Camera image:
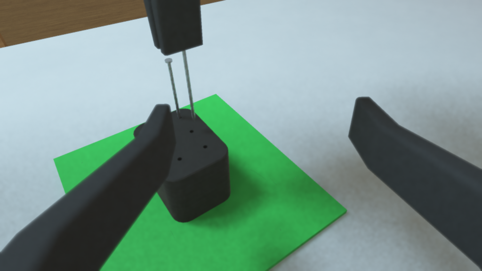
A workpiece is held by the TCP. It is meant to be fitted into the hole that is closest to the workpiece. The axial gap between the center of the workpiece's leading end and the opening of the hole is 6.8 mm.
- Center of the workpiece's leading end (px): (194, 121)
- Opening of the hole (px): (191, 131)
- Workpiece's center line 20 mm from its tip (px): (190, 93)
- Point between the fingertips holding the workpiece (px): (178, 44)
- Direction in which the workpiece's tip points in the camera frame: [0.01, 0.74, 0.68]
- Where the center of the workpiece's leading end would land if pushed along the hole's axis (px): (195, 130)
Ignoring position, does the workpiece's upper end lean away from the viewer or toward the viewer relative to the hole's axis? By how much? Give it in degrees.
0.0 degrees
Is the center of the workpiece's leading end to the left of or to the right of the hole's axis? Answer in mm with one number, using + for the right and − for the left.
+2
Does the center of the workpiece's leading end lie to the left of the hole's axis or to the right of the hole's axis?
Right
